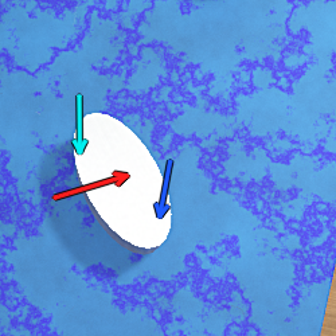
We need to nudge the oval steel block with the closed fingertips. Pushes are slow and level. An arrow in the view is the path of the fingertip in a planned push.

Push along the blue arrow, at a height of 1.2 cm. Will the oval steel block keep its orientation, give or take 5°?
No.

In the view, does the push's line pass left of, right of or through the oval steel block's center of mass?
Right of it

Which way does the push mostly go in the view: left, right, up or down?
down
